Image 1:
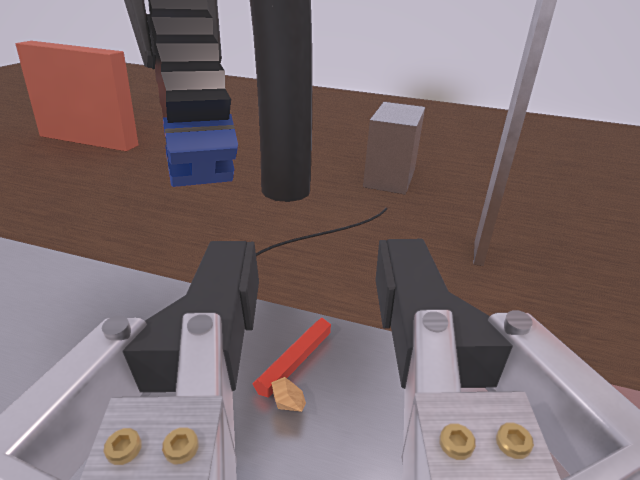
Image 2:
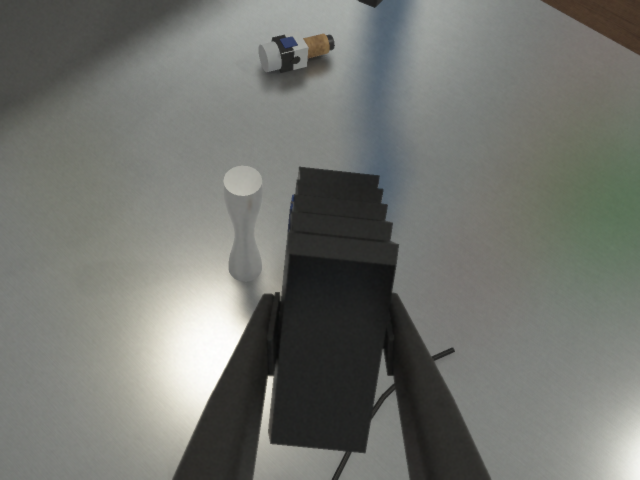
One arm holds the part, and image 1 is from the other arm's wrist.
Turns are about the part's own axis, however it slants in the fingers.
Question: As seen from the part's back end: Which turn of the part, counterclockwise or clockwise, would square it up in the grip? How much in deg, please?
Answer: 7 deg counterclockwise
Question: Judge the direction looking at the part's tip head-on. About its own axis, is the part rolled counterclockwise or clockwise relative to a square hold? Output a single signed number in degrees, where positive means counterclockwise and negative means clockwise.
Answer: +7
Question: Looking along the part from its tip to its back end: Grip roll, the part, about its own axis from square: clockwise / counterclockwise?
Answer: Counterclockwise
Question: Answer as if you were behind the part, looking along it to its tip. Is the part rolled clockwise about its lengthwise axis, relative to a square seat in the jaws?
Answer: Yes
